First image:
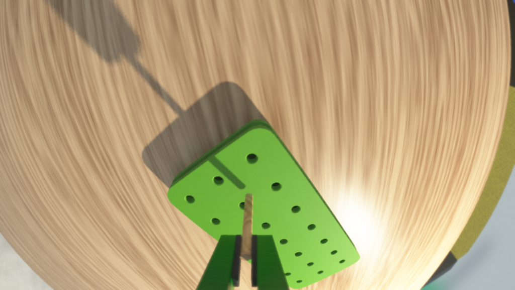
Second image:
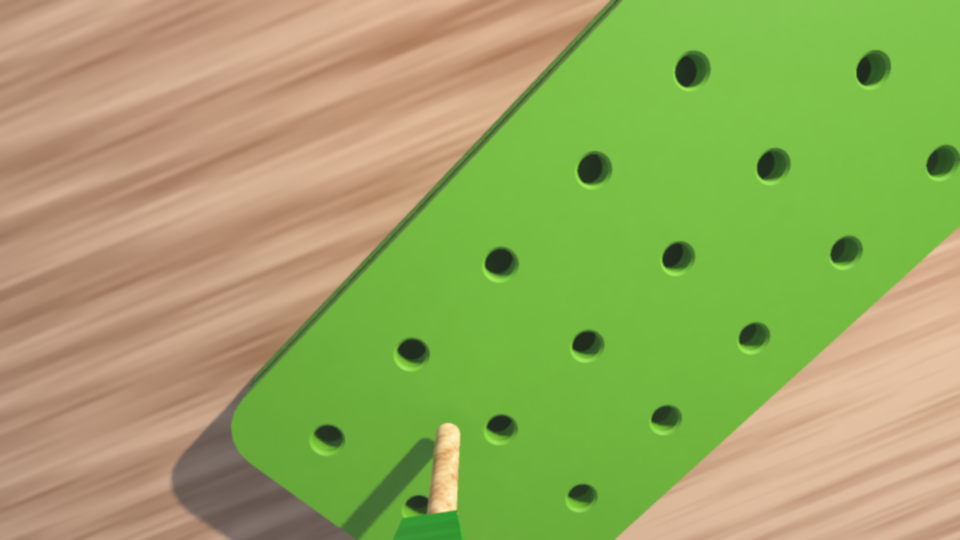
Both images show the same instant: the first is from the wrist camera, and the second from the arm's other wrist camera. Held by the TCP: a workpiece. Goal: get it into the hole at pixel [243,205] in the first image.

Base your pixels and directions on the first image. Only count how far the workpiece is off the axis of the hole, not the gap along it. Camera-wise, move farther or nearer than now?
Farther

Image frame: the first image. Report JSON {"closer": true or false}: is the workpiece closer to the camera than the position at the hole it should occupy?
{"closer": true}

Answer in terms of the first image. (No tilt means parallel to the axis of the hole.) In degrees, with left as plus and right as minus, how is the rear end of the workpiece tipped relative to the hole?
+3°

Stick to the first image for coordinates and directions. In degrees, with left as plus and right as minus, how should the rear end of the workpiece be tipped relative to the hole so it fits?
-3°

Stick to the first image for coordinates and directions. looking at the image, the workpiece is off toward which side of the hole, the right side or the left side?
the right side

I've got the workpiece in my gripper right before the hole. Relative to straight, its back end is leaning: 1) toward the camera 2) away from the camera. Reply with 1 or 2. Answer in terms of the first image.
1

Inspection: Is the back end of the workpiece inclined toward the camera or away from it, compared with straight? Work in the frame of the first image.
The back end is inclined 6° toward the camera.
